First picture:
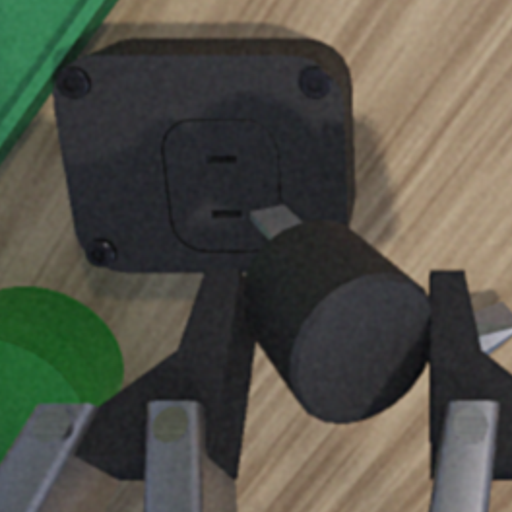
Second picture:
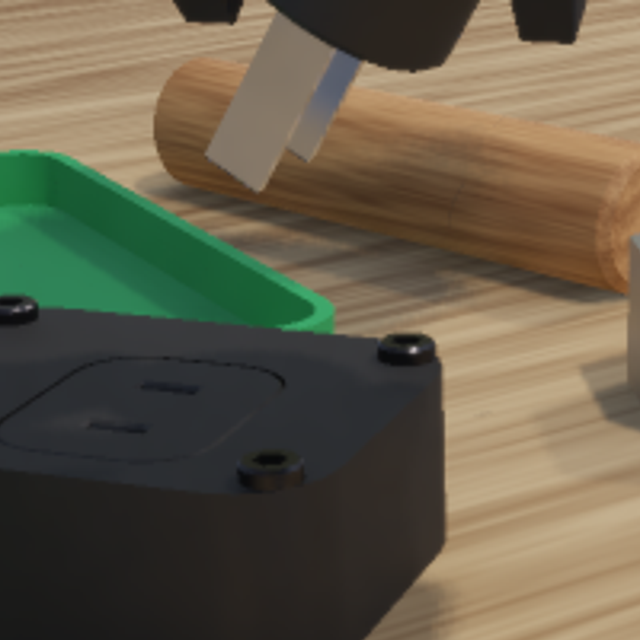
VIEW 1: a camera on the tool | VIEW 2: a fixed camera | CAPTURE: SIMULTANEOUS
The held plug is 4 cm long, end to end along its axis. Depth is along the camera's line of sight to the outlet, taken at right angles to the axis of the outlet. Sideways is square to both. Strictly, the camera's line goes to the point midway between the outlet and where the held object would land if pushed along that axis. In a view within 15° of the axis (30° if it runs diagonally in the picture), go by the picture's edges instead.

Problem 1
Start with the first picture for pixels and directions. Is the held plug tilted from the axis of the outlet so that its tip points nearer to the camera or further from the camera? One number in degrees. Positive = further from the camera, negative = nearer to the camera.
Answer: +17
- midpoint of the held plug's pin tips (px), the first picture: (268, 243)
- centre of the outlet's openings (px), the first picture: (223, 187)
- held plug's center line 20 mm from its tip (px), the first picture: (312, 290)
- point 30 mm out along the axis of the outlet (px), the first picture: (180, 249)
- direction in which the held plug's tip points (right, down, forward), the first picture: [-0.51, -0.28, 0.81]
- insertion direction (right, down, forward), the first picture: [0.00, -0.33, 0.94]
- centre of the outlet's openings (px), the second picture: (142, 406)
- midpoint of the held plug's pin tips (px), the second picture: (258, 159)
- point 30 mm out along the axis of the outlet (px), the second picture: (117, 123)
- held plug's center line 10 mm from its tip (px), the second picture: (302, 74)
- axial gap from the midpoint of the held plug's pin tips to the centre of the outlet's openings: 27.5 mm
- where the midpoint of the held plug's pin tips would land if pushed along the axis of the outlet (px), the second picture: (274, 421)
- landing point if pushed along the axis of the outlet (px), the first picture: (293, 188)
